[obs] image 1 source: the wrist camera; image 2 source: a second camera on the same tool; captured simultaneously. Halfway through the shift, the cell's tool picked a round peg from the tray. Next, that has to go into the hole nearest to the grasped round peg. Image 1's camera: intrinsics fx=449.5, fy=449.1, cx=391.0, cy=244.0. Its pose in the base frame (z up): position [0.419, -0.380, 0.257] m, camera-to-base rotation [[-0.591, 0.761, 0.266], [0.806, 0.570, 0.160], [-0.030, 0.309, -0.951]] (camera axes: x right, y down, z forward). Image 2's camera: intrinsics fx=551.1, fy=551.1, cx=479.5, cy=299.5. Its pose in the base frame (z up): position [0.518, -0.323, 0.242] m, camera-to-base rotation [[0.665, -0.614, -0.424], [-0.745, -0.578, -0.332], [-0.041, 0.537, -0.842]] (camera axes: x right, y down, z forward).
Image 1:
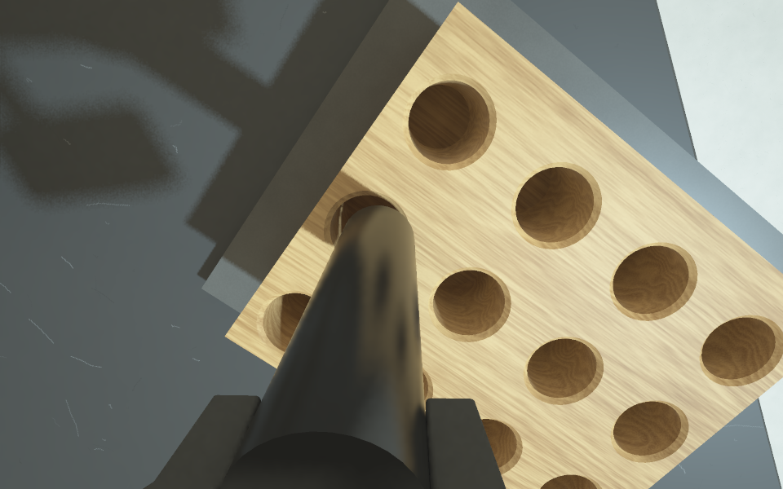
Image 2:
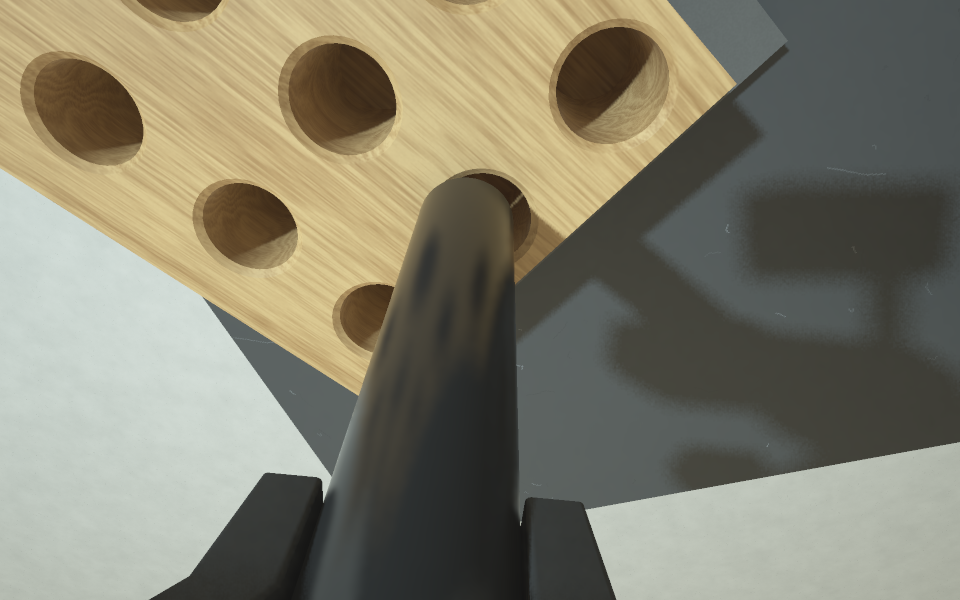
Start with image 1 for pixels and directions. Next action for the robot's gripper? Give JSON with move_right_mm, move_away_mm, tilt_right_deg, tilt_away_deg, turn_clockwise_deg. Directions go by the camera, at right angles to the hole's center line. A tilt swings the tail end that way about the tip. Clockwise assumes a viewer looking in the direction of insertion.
{"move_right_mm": -4.7, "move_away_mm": -0.3, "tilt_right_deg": 0, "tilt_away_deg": 0, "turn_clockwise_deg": 0}
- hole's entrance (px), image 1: (366, 233)
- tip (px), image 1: (378, 240)
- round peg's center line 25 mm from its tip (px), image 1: (373, 264)
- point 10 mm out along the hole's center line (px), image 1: (364, 241)
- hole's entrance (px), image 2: (482, 222)
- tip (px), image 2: (466, 222)
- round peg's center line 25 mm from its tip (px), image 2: (459, 266)
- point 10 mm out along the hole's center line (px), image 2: (480, 238)
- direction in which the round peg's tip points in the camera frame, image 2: [0.04, -0.54, 0.84]
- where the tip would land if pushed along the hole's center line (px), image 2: (467, 216)
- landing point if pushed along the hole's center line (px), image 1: (378, 237)

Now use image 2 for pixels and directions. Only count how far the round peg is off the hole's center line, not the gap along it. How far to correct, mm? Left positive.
-4.5 mm

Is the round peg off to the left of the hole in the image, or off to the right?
It's off to the left.
